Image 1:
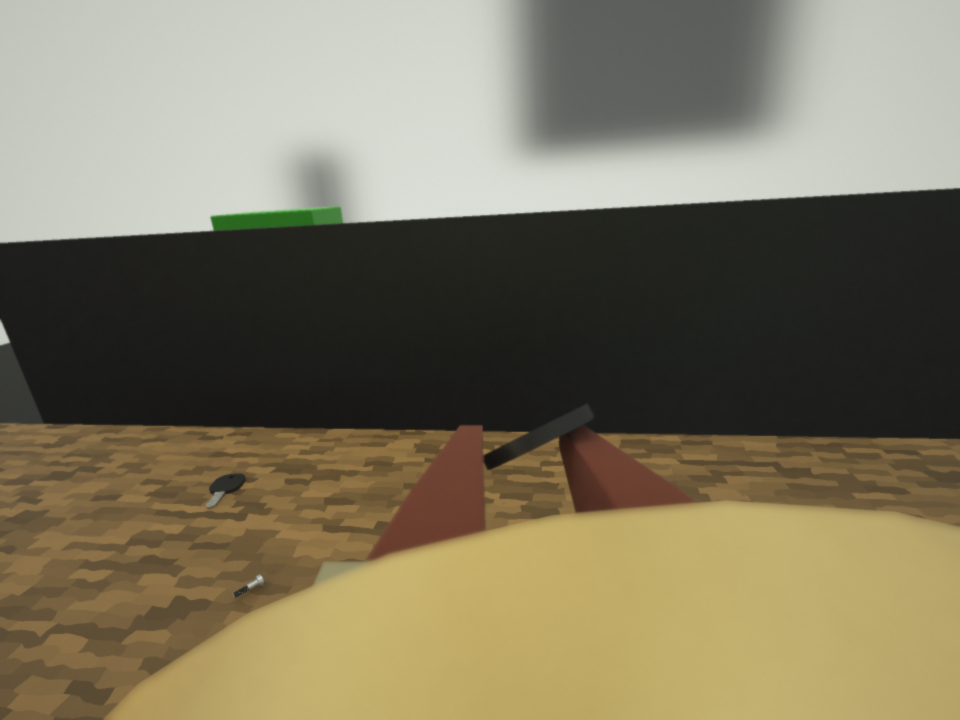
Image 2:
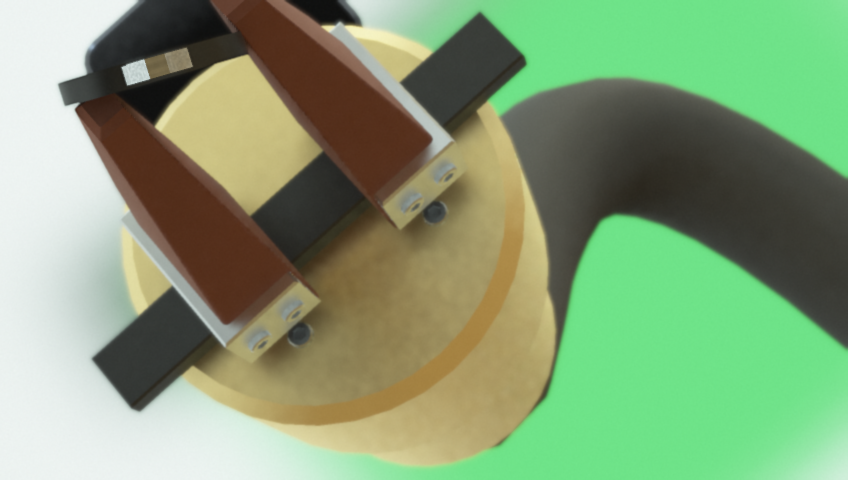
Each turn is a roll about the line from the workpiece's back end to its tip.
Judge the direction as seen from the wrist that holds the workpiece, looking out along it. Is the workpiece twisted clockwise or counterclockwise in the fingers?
Counterclockwise

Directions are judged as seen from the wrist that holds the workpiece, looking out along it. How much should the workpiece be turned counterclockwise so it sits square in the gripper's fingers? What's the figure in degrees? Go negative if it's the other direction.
-25.3

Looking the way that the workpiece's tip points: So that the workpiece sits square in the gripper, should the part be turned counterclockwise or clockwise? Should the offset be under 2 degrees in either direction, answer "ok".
Clockwise

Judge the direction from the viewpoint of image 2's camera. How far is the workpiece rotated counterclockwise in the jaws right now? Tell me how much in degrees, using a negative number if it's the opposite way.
-25.3
